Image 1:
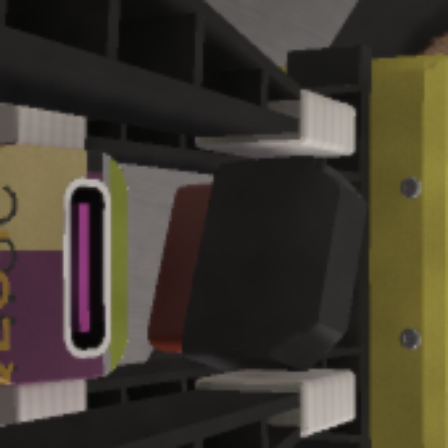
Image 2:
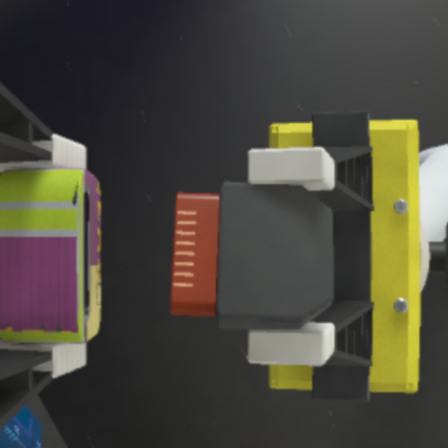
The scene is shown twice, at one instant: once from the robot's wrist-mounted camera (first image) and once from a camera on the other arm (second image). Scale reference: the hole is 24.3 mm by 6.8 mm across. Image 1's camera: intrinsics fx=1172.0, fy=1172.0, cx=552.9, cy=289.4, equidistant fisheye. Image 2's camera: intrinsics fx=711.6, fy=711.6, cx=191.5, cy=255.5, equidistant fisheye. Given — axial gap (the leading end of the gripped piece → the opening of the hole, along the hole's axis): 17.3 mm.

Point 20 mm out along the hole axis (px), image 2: (188,253)
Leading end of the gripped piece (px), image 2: (174,253)
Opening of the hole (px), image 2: (86,253)
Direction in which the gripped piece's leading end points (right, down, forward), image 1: [-0.89, 0.02, 0.45]
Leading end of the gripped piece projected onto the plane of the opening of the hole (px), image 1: (97,268)
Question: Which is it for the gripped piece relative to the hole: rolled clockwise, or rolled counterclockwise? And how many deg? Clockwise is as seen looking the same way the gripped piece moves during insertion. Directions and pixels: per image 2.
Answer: Clockwise, 18°
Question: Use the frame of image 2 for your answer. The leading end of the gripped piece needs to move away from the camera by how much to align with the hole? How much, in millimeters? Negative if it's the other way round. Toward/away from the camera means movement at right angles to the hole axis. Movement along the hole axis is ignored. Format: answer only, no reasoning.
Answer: 2.1
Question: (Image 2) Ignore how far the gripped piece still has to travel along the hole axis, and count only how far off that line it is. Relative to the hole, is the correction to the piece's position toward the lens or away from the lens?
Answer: Away from the lens
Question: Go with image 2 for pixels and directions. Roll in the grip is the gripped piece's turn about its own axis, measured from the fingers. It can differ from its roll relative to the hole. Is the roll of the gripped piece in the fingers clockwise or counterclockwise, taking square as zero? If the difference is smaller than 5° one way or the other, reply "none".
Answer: Clockwise
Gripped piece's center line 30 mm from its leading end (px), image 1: (342,260)
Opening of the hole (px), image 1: (87,268)
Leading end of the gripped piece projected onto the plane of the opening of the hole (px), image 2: (84,253)
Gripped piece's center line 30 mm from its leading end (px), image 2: (329,258)
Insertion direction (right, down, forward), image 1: [-0.88, -0.01, 0.47]
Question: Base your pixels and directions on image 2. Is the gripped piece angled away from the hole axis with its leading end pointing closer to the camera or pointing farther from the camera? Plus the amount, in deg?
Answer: Farther, 1°
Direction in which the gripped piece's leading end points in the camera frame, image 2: [-1.00, -0.03, 0.04]
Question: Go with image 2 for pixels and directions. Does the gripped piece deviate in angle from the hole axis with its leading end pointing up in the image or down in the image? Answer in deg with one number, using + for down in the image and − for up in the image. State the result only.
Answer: -2
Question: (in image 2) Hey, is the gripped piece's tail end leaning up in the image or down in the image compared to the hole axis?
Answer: Down
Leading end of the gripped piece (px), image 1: (174,268)
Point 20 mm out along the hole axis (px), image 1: (177,268)
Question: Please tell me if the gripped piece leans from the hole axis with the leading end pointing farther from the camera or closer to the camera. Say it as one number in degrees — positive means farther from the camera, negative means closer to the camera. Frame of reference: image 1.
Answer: -1
